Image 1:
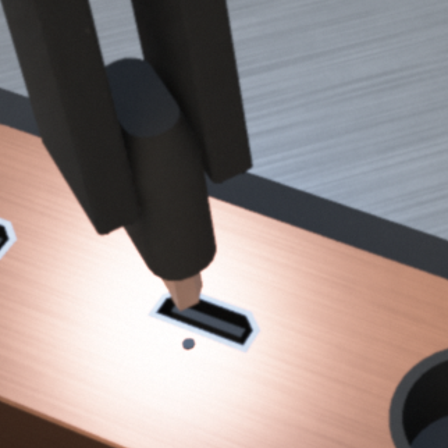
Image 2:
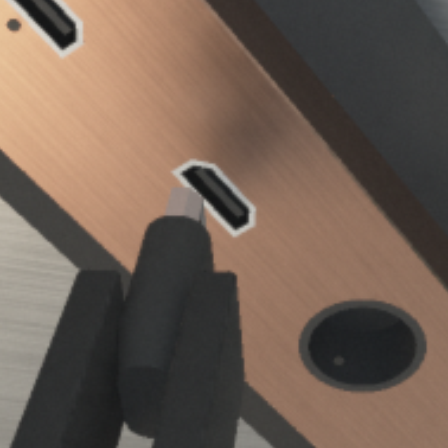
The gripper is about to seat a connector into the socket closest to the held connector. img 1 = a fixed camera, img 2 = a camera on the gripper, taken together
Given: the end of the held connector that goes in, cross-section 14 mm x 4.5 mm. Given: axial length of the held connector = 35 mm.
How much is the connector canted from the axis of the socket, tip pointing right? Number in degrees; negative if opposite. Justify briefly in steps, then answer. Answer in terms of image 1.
Tip at (173, 268)
30 mm back along its center line: (143, 125)
If it were straight, that would be at (145, 117)
The difference has a component of 3.2 px left
At about 8.28 px/mm, that's 3.2 / 8.28 = 0.4 mm
Its rear end leans asin(0.4 / 30) = 1° that way, so its tip points right
Final answer: 1
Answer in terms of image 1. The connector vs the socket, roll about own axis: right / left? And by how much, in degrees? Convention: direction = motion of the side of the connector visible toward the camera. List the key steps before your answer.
Across its tip, its midline runs from (158, 276) to (188, 261)
Matched to the socket, that would run from (164, 281) to (181, 256)
So it's rolled about 34° left
Final answer: Left, 34°
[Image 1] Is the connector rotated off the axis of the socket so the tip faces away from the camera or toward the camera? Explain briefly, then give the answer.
If it were straight, the connector would be seen about 39° from end-on
It's seen about 37° from end-on
Its rear end leans 39 - 37 = 2° toward the camera, so its tip points away from the camera
Final answer: Away
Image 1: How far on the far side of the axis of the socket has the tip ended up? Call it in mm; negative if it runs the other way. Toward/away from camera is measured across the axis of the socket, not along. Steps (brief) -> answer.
Image 1: tip at (173, 268), socket at (207, 316)
Image 2: tip at (191, 222), socket at (219, 195)
Let g be the gap along the axis, d the offset away from image 1's camera, and s the offset to the right in image 1
s ≈ -3.5 mm
In image 1 it looks 7.3 mm out along the axis: 0.61 g + 0.79 d + 0.01 s = 7.3
In image 2 it looks 4.7 mm out along the axis: 0.61 g - 0.79 d + 0.06 s = 4.7
Solving: g = 10.0 mm, d = 1.5 mm
Final answer: 1.5
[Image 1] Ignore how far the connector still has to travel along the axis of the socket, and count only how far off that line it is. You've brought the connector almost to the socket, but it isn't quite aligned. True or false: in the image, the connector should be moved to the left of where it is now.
False
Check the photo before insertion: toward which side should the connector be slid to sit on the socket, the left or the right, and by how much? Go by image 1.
The right, 3.5 mm
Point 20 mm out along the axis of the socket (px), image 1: (192, 225)
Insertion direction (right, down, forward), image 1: [-0.02, 0.74, 0.67]
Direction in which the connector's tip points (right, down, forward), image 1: [-0.02, 0.71, 0.71]
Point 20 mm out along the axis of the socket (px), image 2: (204, 277)
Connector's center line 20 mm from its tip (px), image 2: (169, 316)
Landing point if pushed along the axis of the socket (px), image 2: (200, 183)
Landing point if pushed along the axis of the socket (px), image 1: (181, 313)
